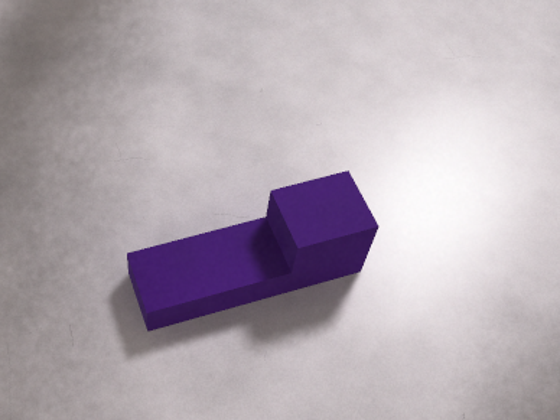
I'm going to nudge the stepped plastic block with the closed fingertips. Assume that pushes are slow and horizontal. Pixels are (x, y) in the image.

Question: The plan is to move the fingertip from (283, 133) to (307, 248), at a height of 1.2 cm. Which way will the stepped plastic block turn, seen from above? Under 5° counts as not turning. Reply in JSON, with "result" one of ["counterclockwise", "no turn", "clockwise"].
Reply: {"result": "clockwise"}
